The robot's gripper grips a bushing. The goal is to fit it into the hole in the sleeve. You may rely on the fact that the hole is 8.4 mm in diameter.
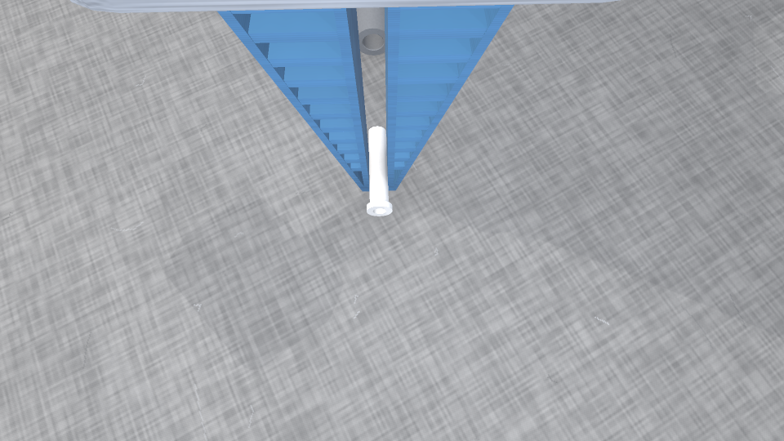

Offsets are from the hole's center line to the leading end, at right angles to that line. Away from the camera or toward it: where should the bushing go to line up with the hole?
Toward it
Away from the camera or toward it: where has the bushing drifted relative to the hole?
Away from it
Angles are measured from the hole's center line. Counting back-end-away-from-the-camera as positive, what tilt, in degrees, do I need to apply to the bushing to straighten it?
7 degrees
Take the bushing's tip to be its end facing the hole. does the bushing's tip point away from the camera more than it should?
yes
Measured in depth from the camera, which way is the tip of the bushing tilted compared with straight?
Away from the camera
